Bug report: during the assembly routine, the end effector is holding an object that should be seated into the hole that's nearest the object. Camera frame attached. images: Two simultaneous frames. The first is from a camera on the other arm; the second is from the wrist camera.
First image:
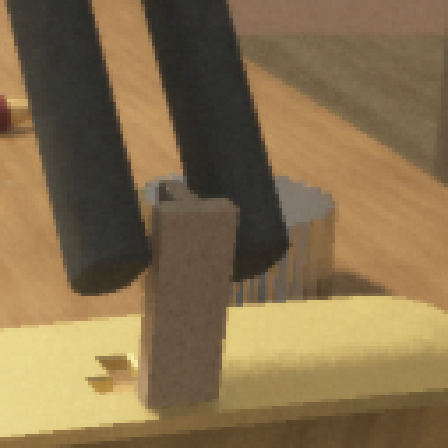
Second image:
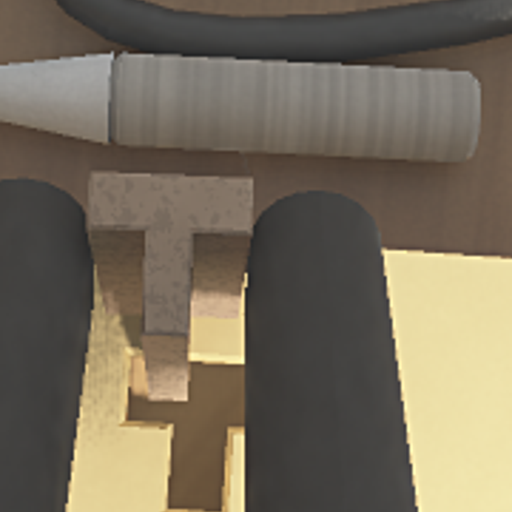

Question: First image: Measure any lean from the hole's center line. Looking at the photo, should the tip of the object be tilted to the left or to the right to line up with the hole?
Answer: To the right.
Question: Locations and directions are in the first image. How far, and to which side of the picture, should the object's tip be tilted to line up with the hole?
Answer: 2° to the right
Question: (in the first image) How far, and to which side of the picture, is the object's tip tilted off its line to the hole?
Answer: 2° to the left
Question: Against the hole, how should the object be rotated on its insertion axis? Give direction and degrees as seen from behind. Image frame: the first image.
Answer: Clockwise 2°
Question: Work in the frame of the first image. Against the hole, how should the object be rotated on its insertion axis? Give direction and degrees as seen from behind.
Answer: Clockwise 2°
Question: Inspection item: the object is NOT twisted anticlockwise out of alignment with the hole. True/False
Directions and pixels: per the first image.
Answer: False
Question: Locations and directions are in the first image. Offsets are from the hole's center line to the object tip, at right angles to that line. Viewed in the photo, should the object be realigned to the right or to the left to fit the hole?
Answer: Left
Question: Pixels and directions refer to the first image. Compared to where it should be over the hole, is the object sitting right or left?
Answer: right
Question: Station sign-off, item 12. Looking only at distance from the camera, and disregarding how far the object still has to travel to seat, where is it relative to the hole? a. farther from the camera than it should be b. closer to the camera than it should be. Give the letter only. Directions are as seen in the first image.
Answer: b
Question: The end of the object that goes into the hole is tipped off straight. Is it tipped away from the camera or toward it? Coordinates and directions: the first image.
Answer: away
